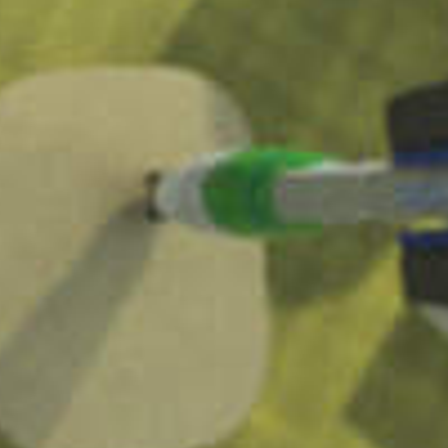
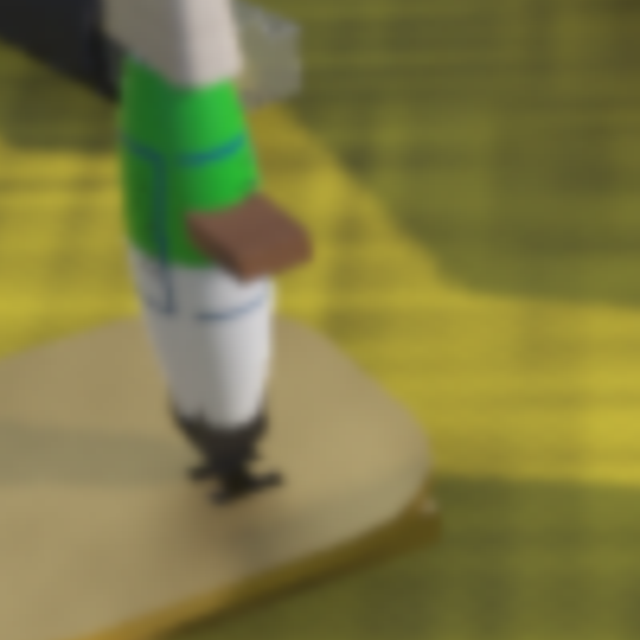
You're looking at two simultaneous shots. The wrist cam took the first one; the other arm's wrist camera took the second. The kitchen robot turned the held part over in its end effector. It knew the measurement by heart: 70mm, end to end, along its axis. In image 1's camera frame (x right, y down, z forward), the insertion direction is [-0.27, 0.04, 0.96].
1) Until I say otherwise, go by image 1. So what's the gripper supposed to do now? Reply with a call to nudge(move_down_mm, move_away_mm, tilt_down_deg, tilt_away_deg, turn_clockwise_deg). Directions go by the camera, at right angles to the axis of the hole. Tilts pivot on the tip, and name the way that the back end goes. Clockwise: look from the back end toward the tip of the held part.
nudge(0.0, 1.5, -2, 0, 1)
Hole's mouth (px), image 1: [169, 195]
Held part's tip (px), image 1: [162, 196]
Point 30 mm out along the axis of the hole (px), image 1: [319, 183]
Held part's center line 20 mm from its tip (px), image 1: [256, 194]
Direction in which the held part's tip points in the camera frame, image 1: [-0.27, 0.01, 0.96]
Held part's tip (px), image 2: [223, 455]
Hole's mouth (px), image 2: [235, 476]
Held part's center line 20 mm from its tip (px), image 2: [193, 218]
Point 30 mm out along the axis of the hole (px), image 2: [200, 107]
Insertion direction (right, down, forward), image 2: [0.06, 0.81, 0.58]
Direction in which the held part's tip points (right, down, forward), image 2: [0.09, 0.80, 0.59]
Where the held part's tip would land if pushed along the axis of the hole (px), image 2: [225, 467]
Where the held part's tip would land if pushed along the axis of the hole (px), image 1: [157, 196]

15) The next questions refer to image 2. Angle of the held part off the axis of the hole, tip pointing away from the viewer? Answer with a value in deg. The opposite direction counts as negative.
1
